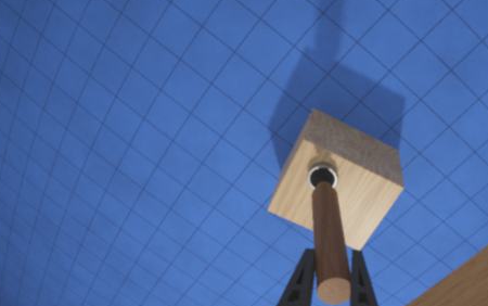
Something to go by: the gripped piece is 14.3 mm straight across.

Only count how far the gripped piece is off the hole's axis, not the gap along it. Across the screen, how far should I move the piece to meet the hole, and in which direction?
2 mm to the left

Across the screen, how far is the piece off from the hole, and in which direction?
2 mm to the right

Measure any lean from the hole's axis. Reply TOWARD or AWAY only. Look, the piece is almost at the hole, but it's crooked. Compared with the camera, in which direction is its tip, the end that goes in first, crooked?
AWAY

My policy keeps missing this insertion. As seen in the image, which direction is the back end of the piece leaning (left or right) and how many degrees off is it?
Right, 7 degrees

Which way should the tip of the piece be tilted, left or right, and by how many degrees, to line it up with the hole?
Right, 7 degrees
